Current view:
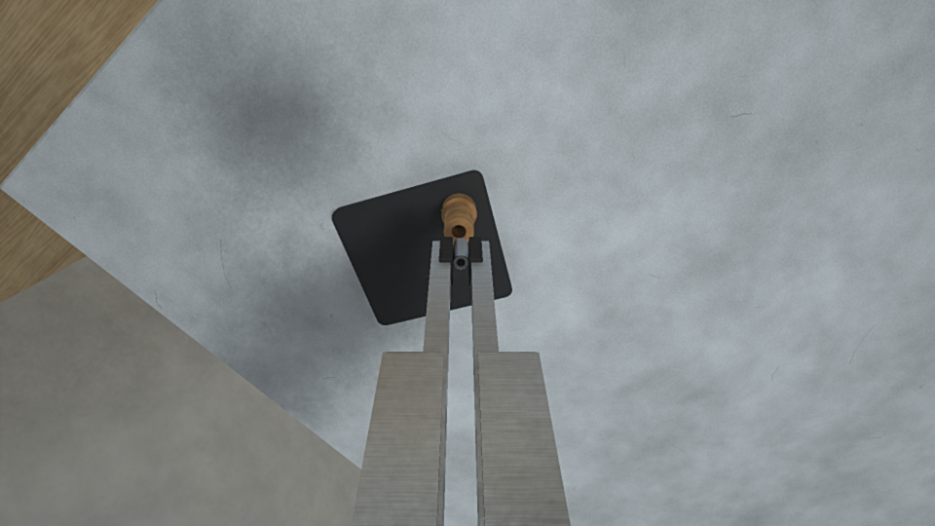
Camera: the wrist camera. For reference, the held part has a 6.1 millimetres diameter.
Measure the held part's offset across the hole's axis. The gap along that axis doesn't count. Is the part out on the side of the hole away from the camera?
No
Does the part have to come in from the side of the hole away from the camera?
No
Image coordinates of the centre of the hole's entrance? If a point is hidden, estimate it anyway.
(458, 231)
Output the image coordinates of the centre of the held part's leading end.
(460, 244)
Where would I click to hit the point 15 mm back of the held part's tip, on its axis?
(460, 260)
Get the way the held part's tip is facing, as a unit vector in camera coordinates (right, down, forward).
[0.00, -0.45, 0.89]
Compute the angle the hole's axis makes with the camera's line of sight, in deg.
23°
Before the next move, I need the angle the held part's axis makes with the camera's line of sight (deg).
24°
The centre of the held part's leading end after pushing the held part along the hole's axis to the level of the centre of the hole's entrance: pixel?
(460, 230)
